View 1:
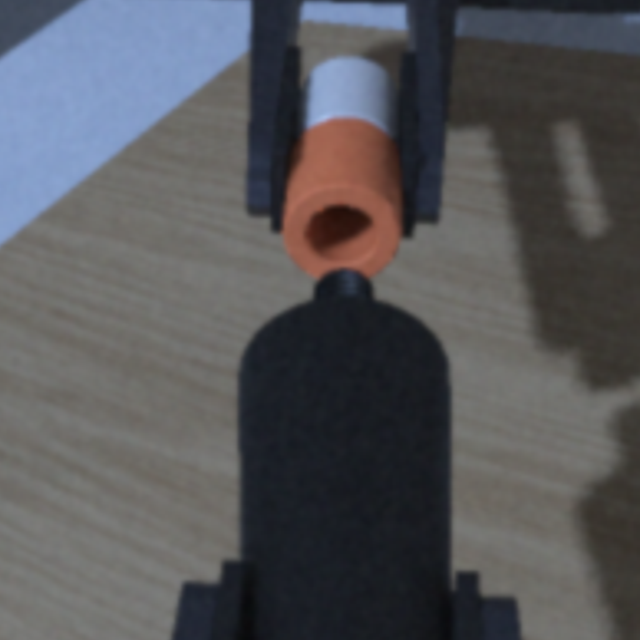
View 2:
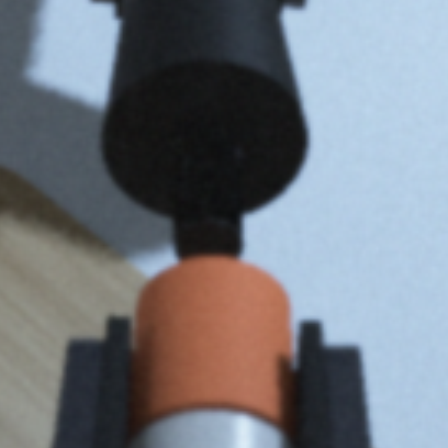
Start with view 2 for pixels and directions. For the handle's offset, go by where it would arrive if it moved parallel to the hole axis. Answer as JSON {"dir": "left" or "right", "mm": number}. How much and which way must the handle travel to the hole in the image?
{"dir": "right", "mm": 0.6}

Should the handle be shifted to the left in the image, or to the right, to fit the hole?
It should be shifted to the right.

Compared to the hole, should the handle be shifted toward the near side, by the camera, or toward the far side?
Toward the near side, 1.5 mm.

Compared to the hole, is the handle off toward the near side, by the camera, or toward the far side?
Toward the far side, 1.5 mm.

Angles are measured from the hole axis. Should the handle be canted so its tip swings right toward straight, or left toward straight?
Left

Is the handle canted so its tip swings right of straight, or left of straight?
Right

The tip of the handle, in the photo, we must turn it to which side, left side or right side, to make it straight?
left
